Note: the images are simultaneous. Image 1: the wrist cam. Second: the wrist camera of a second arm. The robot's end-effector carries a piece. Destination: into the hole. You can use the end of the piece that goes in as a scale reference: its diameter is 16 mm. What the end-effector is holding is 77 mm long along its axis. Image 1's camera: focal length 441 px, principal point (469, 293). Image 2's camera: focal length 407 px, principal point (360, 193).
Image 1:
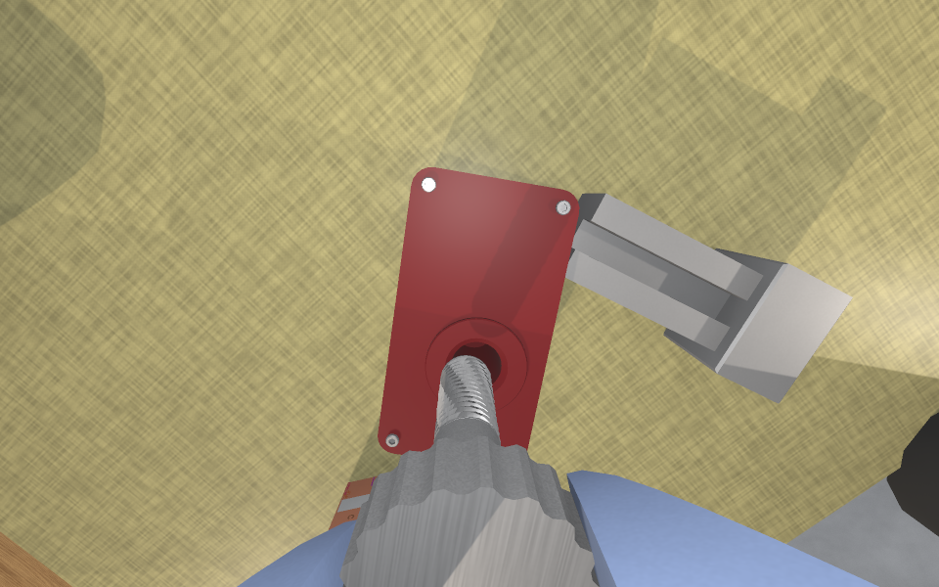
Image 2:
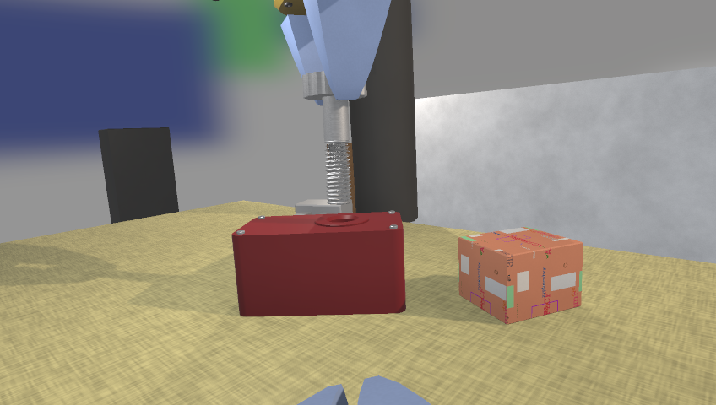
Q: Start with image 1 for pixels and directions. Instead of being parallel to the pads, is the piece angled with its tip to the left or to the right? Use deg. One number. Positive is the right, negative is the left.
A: -1
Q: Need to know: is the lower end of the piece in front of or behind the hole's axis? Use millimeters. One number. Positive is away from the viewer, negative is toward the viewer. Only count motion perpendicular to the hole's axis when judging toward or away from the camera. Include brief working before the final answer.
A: Image 1: tip at (465, 377), hole at (476, 368)
Image 2: tip at (339, 202), hole at (342, 218)
Let g be the gap along the axis, d the offset away from image 1's camera, and s the offset to the right in image 1
s ≈ -3.6 mm
In image 1 it looks 2.7 mm out along the axis: 0.38 g + 0.92 d + 0.03 s = 2.7
In image 2 it looks 9.9 mm out along the axis: 0.98 g + 0.02 d + 0.21 s = 9.9
Solving: g = 10.9 mm, d = -1.5 mm
=> -1.5
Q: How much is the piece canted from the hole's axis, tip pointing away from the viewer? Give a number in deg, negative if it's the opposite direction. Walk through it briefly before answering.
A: If it were straight, the piece would be seen about 23° from end-on
It's seen about 24° from end-on
Its rear end leans 24 - 23 = 1° away from the viewer, so its tip points toward the viewer
=> -1
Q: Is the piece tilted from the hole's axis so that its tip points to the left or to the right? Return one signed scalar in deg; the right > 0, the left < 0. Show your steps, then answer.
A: Tip at (465, 377)
50 mm back along its center line: (467, 479)
If it were straight, that would be at (464, 475)
The difference has a component of 2.8 px to the right
At about 4.86 px/mm, that's 2.8 / 4.86 = 0.6 mm
Its rear end leans asin(0.6 / 50) = 1° that way, so its tip points to the left
=> -1
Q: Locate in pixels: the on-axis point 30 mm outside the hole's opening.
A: (478, 410)
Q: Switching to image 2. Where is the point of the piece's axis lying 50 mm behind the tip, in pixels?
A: (336, 121)
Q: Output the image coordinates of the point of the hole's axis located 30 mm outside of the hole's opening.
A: (339, 171)
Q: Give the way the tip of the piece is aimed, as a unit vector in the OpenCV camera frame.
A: [0.03, 0.99, 0.13]
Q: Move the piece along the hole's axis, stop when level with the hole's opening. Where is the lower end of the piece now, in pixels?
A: (340, 219)
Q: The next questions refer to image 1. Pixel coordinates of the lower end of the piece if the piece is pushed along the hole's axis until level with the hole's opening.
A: (465, 364)
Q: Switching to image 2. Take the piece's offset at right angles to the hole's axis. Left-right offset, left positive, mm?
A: 1.1 mm
